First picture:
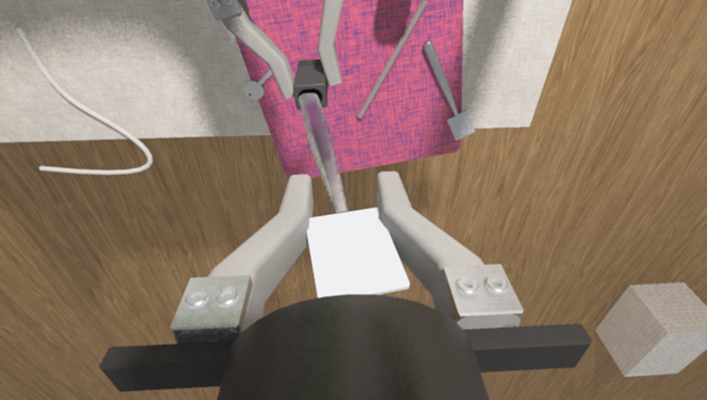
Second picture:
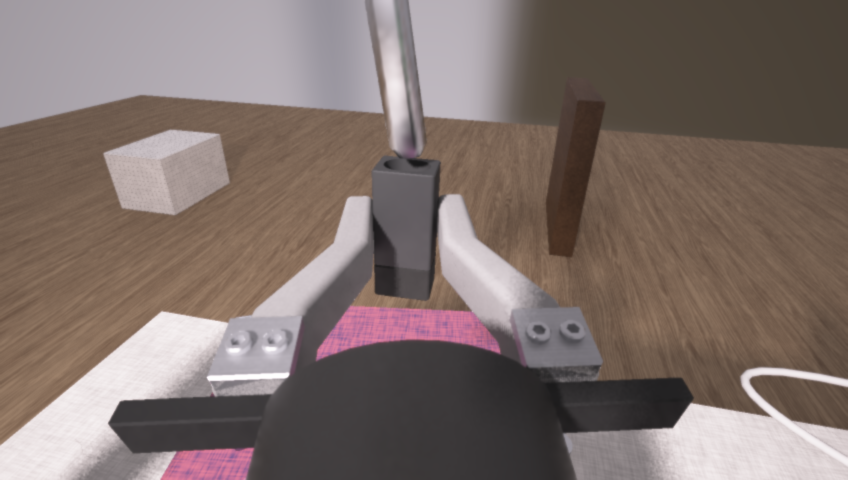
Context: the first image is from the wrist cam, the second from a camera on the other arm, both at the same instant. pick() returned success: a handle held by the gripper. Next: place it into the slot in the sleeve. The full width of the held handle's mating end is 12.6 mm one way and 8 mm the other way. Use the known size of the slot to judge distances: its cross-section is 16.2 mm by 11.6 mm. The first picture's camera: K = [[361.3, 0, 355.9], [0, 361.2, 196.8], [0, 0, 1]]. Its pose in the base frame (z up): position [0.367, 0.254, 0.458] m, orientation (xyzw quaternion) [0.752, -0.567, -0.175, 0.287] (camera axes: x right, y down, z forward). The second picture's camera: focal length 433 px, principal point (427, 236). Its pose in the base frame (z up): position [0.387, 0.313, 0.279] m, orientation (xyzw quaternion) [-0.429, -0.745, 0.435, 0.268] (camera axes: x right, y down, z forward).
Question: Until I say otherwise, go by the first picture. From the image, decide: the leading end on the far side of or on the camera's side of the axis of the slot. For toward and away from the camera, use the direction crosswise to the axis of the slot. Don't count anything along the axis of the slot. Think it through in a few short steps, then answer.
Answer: The first picture: leading end at (307, 96), slot at (310, 97)
The second picture: leading end at (409, 156), slot at (407, 165)
Let g be the gap along the axis, d the offset away from the first picture's camera, and s the offset to the right in the first picture
s ≈ -1.7 mm
In the first picture it looks 0.1 mm out along the axis: 0.41 g + 0.91 d + 0.01 s = 0.1
In the second picture it looks 2.9 mm out along the axis: 0.94 g + 0.3 d + 0.14 s = 2.9
Solving: g = 3.9 mm, d = -1.6 mm
Answer: Camera's side
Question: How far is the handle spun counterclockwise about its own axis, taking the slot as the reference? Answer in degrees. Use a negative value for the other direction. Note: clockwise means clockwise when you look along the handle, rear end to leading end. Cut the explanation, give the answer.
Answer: -3
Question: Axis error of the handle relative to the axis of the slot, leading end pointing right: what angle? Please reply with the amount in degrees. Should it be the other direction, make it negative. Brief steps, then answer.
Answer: Leading end at (307, 96)
50 mm back along its center line: (318, 134)
If it were straight, that would be at (302, 135)
The difference has a component of 15.7 px right
At about 1.86 px/mm, that's 15.7 / 1.86 = 8.4 mm
Its rear end leans asin(8.4 / 50) = 10° that way, so its leading end points left
Answer: -10
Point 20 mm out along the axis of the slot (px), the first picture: (308, 110)
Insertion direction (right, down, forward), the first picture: [-0.05, -0.63, 0.77]
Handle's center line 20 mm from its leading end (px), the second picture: (400, 93)
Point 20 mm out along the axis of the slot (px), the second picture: (408, 104)
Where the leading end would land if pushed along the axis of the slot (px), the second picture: (409, 167)
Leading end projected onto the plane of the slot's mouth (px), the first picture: (308, 94)
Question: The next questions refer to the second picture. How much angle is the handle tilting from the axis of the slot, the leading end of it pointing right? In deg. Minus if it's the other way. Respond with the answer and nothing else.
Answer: 9
